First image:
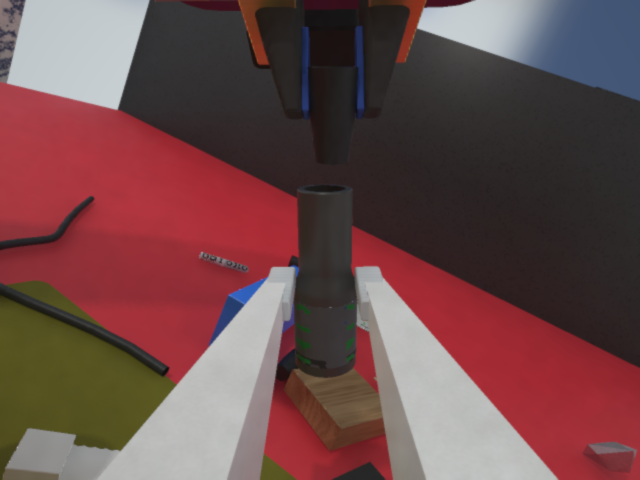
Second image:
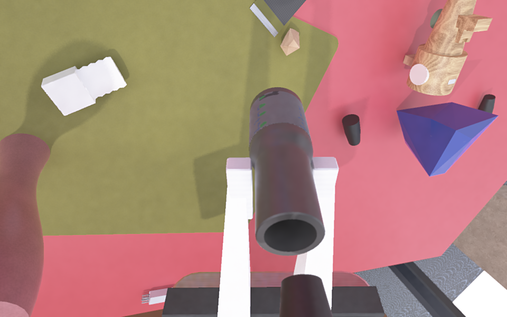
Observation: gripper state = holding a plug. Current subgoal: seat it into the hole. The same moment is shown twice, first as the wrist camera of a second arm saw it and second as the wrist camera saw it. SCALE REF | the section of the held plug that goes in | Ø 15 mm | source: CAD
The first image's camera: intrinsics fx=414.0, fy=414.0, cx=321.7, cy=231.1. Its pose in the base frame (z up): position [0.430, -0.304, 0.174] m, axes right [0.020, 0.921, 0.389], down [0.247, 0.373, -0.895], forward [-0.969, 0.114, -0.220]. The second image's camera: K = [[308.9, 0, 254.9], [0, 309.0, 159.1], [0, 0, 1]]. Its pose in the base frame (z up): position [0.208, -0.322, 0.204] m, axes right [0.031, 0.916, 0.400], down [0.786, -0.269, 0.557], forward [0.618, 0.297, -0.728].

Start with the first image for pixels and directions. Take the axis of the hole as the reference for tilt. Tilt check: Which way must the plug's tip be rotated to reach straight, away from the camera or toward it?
The tip must be rotated 7.3° toward the camera.

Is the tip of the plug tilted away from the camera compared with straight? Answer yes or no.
yes

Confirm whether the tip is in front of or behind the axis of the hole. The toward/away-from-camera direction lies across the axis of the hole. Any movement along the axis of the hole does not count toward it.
In front

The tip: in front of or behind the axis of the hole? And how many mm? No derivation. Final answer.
In front, 6 mm

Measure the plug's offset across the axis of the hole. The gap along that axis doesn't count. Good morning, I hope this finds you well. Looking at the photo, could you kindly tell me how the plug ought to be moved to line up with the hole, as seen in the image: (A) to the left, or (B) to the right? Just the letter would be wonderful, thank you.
A
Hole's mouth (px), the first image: (324, 188)
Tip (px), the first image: (332, 160)
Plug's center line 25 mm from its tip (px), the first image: (332, 83)
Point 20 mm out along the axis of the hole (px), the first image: (324, 131)
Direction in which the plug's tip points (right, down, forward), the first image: [0.00, 0.92, 0.39]
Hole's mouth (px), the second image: (290, 236)
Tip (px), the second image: (301, 282)
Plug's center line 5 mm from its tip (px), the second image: (303, 301)
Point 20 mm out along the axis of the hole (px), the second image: (298, 305)
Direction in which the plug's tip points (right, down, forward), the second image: [-0.01, -0.73, 0.69]
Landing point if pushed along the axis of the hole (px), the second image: (297, 249)
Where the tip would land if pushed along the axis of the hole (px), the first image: (332, 191)

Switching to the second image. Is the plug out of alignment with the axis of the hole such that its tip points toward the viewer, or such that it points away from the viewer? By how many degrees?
Toward, 7.3°

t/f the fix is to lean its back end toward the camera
true
